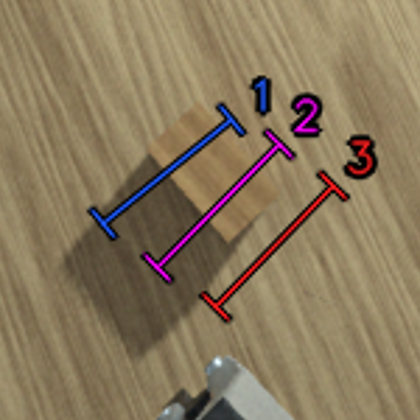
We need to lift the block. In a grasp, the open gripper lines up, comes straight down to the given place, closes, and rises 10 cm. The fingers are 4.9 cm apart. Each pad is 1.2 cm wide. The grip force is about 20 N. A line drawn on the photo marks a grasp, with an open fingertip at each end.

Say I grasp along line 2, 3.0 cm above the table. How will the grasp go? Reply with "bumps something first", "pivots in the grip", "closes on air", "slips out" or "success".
closes on air
